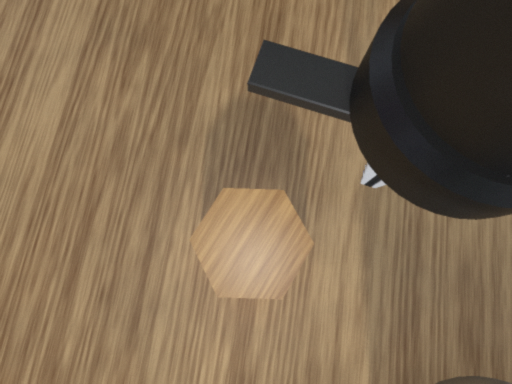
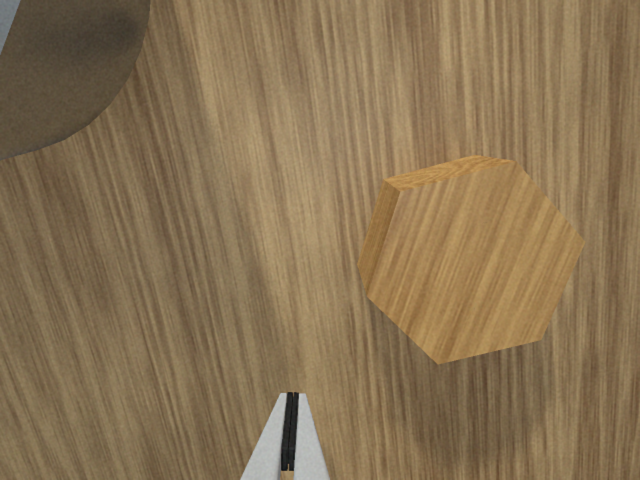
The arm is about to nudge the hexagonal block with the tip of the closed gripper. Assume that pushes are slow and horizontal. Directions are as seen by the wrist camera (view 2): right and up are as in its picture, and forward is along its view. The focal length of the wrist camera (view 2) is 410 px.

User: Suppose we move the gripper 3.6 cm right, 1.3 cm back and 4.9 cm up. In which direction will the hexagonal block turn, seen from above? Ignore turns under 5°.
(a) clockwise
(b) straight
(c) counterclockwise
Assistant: a
